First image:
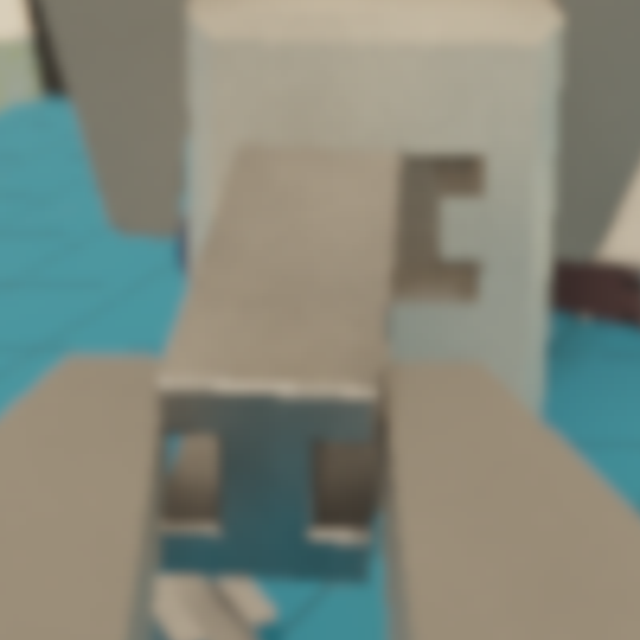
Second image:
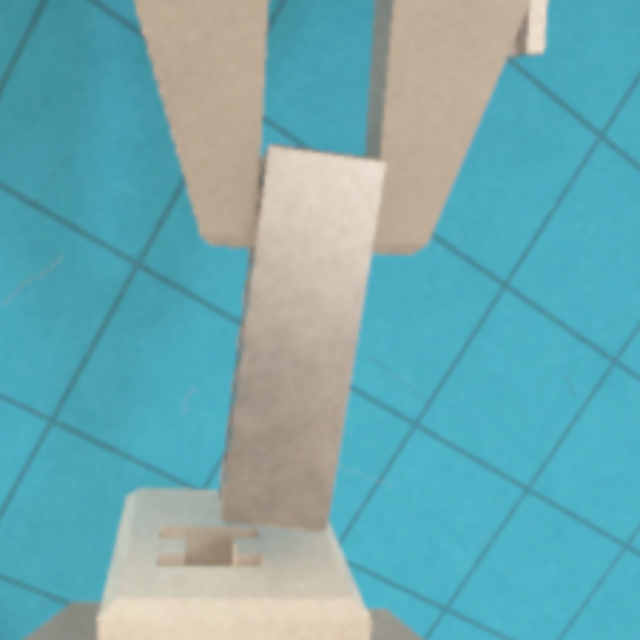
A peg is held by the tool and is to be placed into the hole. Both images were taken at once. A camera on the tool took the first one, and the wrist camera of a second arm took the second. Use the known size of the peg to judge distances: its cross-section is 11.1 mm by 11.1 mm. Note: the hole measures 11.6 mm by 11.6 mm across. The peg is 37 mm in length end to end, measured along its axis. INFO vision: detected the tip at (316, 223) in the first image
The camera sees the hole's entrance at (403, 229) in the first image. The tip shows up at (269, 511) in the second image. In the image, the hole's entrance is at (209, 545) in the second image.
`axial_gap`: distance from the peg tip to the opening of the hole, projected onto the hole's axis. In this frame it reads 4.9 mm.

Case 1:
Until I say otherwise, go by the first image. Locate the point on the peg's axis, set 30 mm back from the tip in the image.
(277, 420)

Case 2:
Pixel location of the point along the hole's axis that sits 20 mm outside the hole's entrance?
(428, 332)

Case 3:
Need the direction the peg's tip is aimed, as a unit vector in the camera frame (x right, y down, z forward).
[0.04, -0.28, 0.96]

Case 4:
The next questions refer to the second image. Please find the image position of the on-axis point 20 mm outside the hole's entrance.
(212, 372)

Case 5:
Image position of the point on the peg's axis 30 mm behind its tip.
(309, 233)

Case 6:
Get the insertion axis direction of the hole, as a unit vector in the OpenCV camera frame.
[-0.03, 0.96, 0.29]

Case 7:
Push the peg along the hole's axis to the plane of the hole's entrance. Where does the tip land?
(268, 552)

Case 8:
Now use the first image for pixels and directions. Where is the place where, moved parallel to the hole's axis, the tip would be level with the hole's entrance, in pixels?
(314, 201)

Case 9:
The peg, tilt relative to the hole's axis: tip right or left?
right

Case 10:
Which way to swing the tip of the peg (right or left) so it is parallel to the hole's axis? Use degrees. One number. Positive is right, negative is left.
-6.3

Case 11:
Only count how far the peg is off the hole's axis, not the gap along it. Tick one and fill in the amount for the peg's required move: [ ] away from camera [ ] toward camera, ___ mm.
Away from camera, 3.3 mm

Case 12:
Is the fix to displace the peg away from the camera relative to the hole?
Yes

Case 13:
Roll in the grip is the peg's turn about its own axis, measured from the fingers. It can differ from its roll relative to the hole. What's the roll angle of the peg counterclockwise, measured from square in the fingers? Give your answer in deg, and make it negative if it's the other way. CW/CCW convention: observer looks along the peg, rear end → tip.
-0.1
